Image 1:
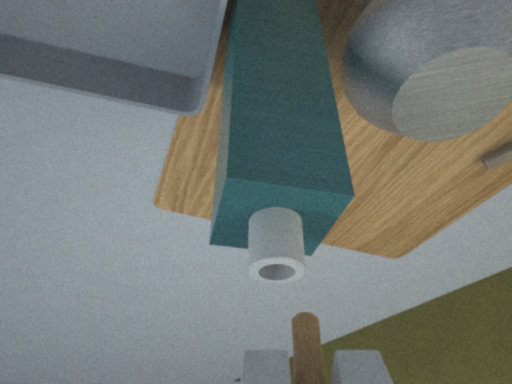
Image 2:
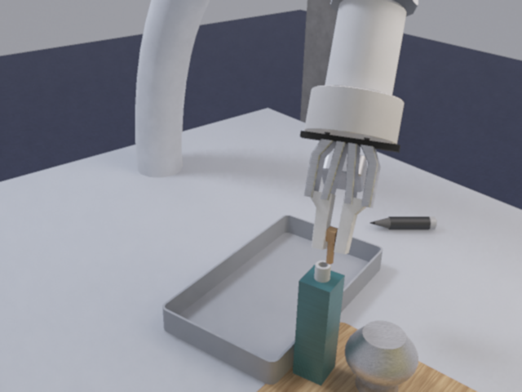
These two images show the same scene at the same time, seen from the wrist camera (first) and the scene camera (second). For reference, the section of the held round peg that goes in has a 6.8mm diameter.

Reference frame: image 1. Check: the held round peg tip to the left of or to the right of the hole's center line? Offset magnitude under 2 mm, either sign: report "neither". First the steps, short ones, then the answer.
Tip at (304, 315), hole at (276, 272)
Gap along the axis ≈ 8.0 mm
Pushed straight in, it lands at (302, 285)
Its miss has a component of 24.7 px to the right
Scale that way ≈ 3.94 px/mm
Offset = 24.7 / 3.94 = 6.3 mm
Answer: Right
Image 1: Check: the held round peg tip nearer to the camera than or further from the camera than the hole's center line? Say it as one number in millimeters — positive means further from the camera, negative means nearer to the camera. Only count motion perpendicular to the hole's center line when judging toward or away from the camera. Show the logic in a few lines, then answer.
Image 1: tip at (304, 315), hole at (276, 272)
Image 2: tip at (329, 263), hole at (323, 264)
Let g be the gap along the axis, d the offset away from image 1's camera, and s the offset to the right in image 1
s ≈ 6.3 mm
In image 1 it looks 10.6 mm out along the axis: 0.9 g + 0.43 d - 0.02 s = 10.6
In image 2 it looks 1.9 mm out along the axis: 0.83 g - 0.55 d - 0.05 s = 1.9
Solving: g = 8.0 mm, d = 8.1 mm
Answer: +8.1
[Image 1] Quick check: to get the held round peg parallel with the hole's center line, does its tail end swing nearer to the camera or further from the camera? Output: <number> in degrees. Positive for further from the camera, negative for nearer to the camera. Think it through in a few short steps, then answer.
If it were straight, the held round peg would be seen about 70° from end-on
It's seen about 70° from end-on
Its tail end leans 70 - 70 = 0°
Answer: 0
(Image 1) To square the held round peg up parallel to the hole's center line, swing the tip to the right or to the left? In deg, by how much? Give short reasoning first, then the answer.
Tip at (304, 315)
10 mm back along its center line: (307, 357)
If it were straight, that would be at (307, 357)
The difference has a component of 0.0 px to the right
At about 4.31 px/mm, that's 0.0 / 4.31 = 0.0 mm
Its tail end leans asin(0.0 / 10) = 0° that way
Answer: 0°
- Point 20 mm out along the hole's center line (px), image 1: (279, 358)
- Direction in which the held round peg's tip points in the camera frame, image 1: [0.00, -0.79, 0.61]
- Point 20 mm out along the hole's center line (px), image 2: (324, 246)
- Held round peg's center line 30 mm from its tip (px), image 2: (332, 234)
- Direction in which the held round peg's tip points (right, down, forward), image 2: [-0.03, 0.89, 0.46]
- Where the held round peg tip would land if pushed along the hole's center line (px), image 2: (328, 270)
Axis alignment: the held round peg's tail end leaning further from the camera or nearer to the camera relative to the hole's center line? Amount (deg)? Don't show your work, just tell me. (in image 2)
0°
